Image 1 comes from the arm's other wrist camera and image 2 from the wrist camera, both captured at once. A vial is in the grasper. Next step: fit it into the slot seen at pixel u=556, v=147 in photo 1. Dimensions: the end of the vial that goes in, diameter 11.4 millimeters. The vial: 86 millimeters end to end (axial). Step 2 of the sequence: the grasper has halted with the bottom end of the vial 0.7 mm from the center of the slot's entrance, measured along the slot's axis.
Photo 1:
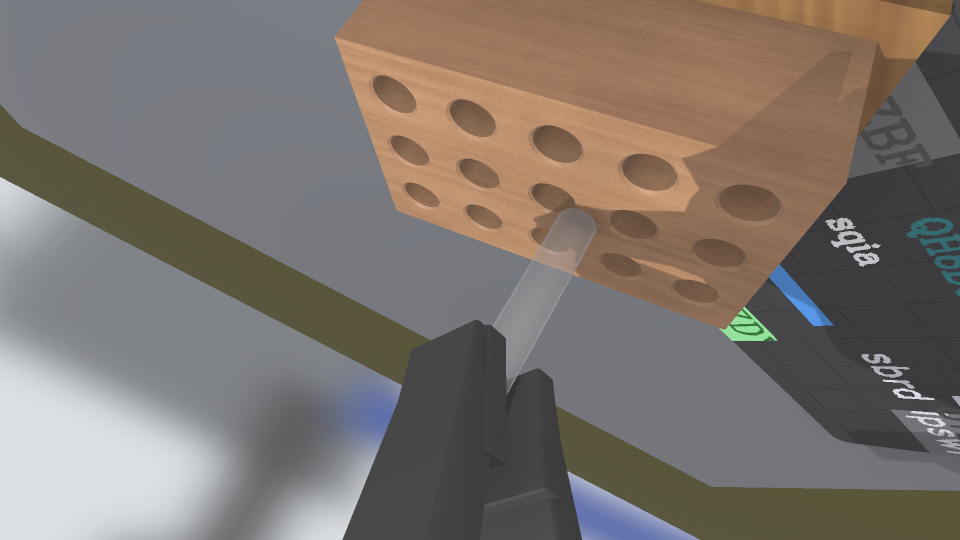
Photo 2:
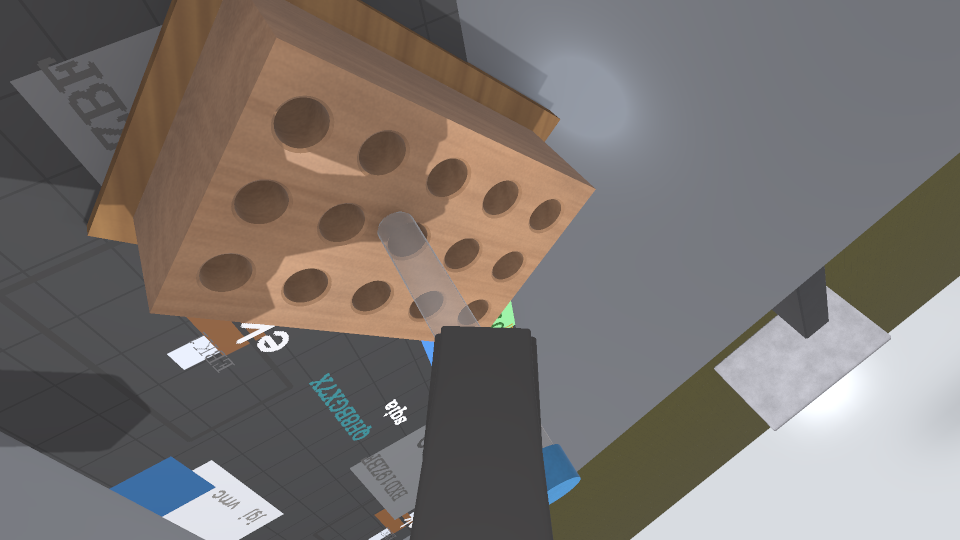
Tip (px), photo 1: (578, 221)
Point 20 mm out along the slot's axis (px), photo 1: (524, 209)
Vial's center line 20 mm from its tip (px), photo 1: (548, 273)
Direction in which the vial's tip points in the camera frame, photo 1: [0.48, -0.75, 0.45]
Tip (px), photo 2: (394, 225)
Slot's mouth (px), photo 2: (372, 297)
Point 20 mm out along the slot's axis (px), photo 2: (396, 342)
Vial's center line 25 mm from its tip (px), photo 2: (431, 287)
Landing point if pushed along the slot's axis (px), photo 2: (393, 223)
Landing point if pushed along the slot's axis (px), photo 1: (579, 219)
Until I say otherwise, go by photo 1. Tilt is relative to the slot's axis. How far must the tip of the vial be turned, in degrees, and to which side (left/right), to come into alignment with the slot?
5 degrees, left
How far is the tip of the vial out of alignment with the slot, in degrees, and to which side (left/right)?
5 degrees, right
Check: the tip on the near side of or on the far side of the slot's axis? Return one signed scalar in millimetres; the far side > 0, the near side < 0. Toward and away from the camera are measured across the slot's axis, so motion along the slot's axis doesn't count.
26
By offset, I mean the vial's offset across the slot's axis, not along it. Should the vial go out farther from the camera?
No
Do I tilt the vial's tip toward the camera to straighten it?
Yes.
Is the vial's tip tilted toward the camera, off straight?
No.
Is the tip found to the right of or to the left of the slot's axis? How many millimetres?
14 mm right
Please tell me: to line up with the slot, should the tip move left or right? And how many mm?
14 mm left
